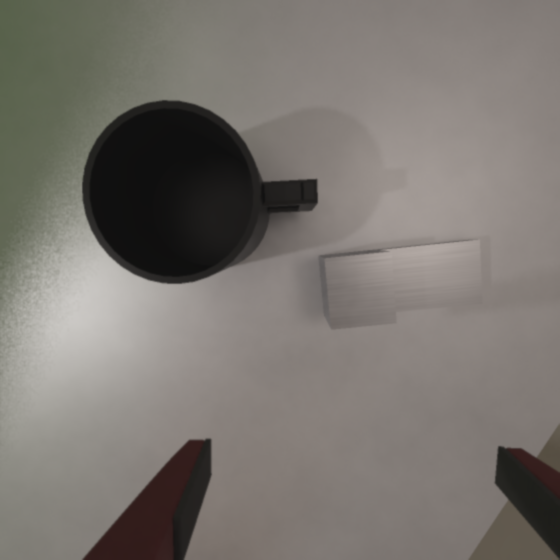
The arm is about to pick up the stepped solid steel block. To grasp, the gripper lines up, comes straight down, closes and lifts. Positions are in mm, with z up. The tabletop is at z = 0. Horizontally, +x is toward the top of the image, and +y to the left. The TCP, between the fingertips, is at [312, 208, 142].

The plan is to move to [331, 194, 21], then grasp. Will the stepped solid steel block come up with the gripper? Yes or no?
Yes
